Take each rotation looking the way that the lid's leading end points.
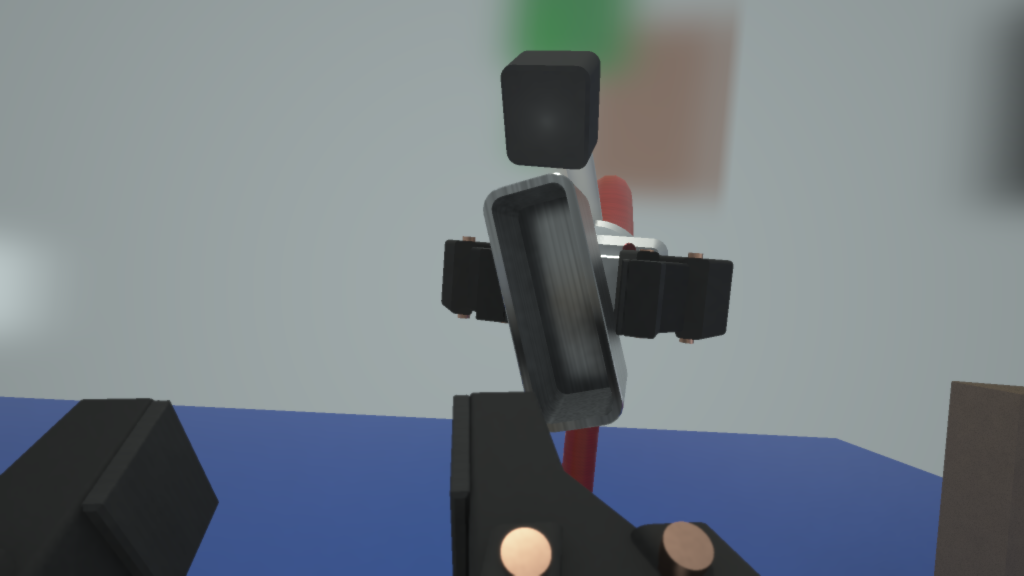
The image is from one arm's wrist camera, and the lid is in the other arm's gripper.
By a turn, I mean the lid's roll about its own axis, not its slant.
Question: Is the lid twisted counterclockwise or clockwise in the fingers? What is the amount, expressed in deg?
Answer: Clockwise, 18 degrees
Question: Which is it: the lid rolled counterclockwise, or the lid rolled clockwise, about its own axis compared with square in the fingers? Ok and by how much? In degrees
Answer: Clockwise, 18 degrees
